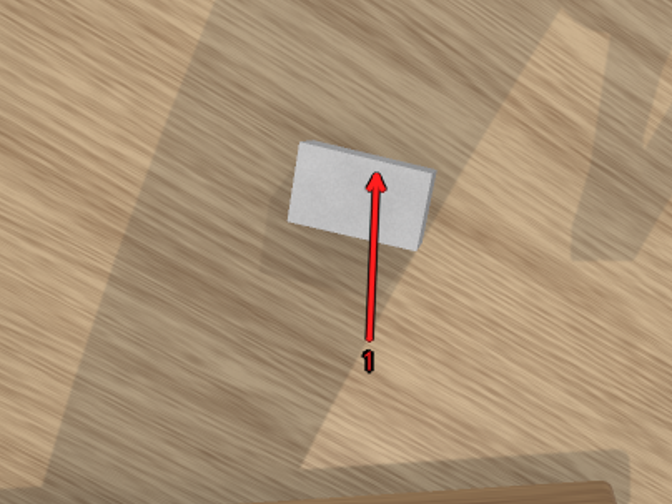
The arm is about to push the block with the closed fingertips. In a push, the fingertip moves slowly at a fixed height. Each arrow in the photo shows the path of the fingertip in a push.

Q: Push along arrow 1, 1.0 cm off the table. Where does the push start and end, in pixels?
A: From (369, 338) to (376, 175)

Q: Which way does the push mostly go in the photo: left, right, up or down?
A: up

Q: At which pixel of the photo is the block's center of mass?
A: (364, 195)

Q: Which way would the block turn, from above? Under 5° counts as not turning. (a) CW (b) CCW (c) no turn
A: b
